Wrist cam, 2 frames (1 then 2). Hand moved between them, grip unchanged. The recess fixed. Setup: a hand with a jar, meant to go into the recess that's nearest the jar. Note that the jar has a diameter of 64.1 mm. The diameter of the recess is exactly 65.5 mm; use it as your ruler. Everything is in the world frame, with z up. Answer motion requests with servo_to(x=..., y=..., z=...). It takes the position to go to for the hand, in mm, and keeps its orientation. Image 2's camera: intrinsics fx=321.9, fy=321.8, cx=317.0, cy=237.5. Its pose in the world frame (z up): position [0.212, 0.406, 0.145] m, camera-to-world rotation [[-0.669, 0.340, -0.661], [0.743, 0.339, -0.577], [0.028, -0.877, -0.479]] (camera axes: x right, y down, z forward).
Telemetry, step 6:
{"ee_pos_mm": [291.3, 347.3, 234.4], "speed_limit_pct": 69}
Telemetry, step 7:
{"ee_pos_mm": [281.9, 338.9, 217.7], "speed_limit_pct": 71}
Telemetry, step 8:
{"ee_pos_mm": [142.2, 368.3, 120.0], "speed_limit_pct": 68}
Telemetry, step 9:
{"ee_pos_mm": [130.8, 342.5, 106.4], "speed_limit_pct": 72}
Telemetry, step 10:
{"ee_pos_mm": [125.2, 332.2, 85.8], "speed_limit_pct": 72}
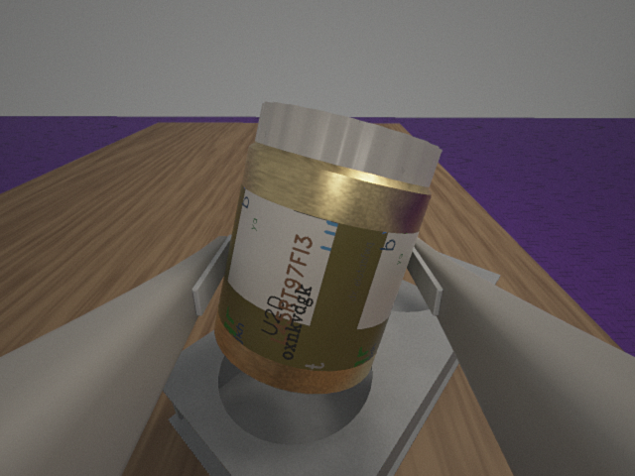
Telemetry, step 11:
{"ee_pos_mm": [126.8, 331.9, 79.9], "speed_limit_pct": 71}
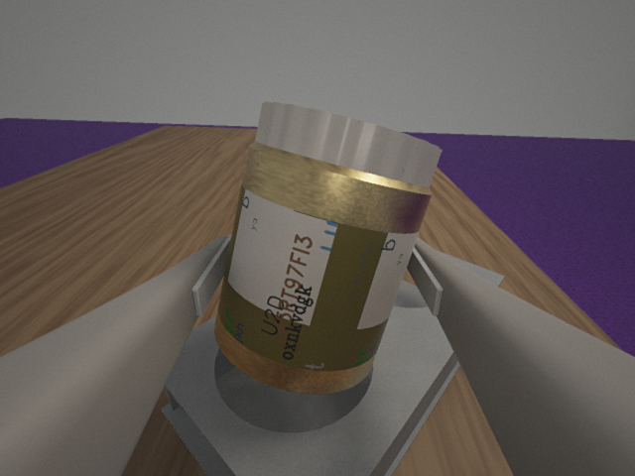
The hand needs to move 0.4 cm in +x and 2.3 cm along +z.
servo_to(x=130.8, y=331.9, z=102.9)
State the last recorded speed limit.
71%
